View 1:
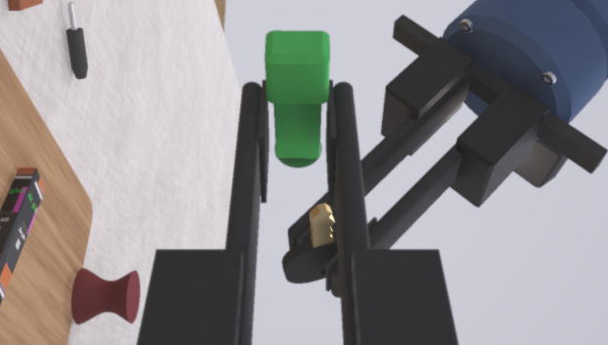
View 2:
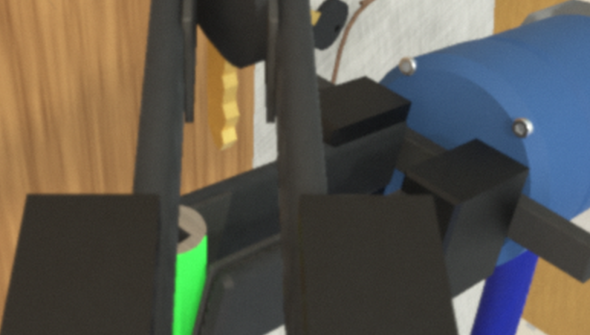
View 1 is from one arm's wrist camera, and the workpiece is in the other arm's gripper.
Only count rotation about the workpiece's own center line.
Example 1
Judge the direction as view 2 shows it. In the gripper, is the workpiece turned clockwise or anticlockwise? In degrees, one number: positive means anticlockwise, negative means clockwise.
29
